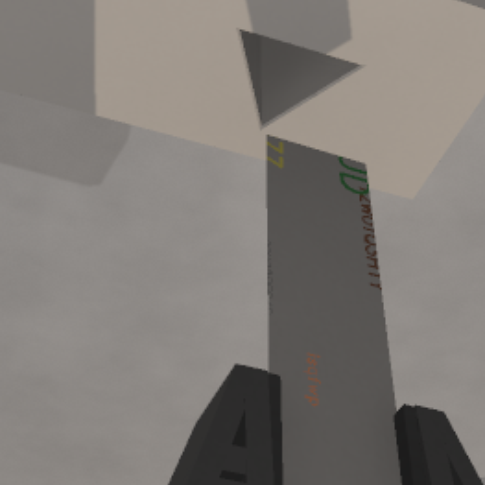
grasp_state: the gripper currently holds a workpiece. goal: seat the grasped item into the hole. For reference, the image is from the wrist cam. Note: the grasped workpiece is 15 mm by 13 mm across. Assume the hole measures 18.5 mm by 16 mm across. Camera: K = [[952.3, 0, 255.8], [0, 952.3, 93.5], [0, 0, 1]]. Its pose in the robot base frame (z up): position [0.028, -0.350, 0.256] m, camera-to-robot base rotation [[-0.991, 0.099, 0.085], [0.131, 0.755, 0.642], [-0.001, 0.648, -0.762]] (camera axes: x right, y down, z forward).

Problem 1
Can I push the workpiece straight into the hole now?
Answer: No. Move the workpiece 1.8 mm left and 7.1 mm closer to the camera. Then slide it straight in.
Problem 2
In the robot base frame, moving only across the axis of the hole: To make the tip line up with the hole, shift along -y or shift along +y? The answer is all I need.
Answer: -y
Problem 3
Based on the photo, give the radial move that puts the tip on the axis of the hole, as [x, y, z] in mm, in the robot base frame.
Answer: [1.3, -7.2, 0.0]
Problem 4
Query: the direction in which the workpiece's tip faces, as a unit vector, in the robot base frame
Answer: [0.00, 0.00, -1.00]
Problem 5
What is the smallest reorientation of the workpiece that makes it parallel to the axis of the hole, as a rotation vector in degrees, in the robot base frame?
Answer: [0, 0, 0]
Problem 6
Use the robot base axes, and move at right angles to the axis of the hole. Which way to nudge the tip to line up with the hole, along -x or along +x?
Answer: +x
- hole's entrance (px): (287, 76)
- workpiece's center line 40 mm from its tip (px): (317, 432)
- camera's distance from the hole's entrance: 13.8 cm
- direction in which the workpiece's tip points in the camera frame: [0.00, -0.65, 0.76]
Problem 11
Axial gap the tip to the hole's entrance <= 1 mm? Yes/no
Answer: no
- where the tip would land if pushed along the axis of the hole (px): (300, 112)
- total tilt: 0 degrees
